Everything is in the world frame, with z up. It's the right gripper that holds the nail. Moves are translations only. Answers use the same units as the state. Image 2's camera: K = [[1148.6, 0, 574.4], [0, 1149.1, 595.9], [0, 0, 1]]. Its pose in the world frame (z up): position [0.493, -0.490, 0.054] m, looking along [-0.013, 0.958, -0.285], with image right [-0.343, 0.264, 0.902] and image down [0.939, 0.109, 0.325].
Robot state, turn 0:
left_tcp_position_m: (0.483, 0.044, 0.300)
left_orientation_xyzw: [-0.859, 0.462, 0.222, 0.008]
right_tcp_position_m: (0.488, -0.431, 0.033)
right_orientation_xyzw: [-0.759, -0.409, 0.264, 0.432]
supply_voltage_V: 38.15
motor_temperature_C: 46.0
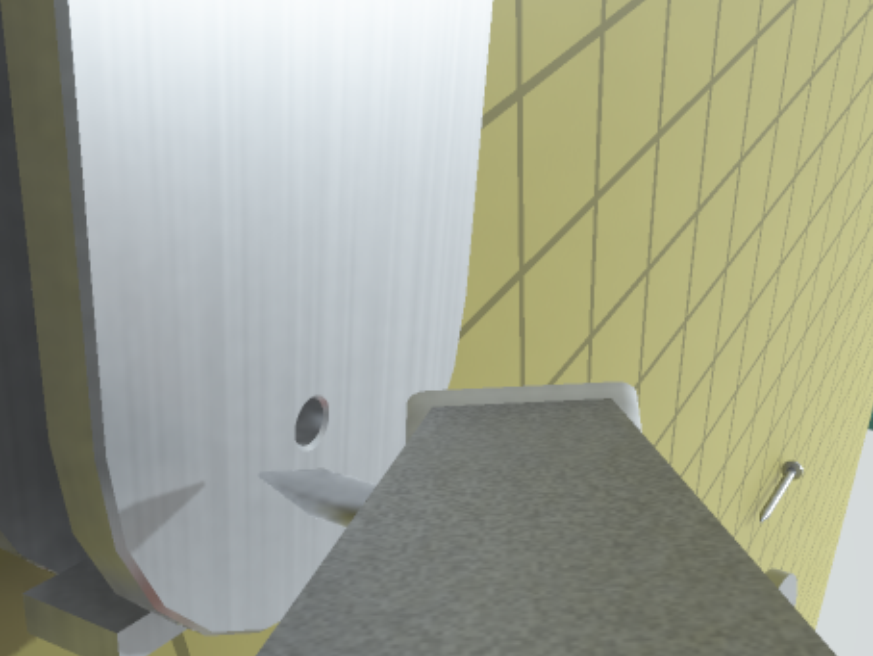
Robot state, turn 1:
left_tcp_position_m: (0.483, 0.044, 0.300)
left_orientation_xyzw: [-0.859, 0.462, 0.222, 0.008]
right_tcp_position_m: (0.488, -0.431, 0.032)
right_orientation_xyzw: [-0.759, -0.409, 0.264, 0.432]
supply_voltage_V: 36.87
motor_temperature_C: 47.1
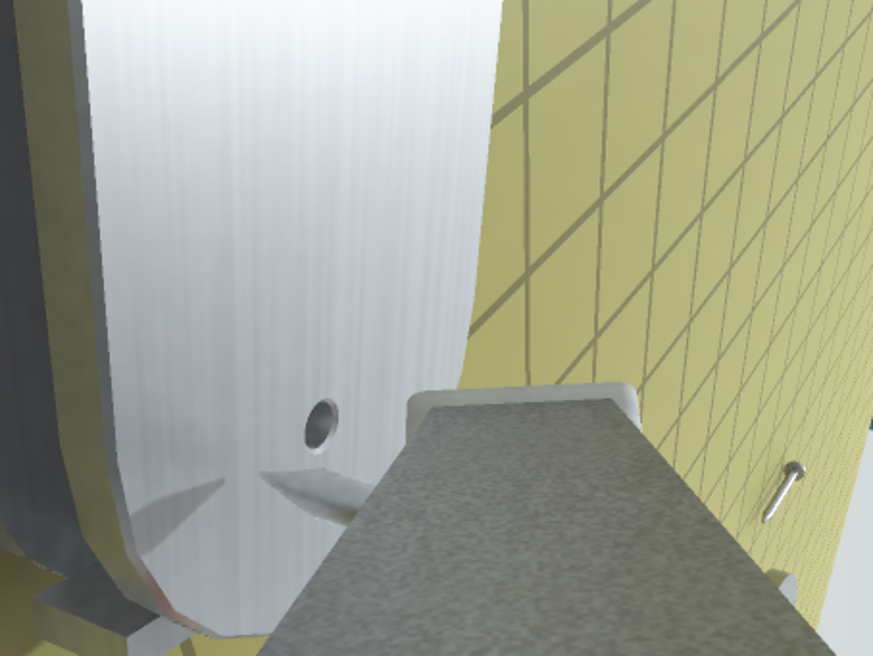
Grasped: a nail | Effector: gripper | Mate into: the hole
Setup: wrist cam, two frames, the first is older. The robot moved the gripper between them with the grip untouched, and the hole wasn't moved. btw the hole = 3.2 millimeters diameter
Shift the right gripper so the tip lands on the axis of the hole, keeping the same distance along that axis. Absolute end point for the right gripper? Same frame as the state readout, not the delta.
(0.484, -0.424, 0.032)
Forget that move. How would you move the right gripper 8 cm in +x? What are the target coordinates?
(0.568, -0.431, 0.032)
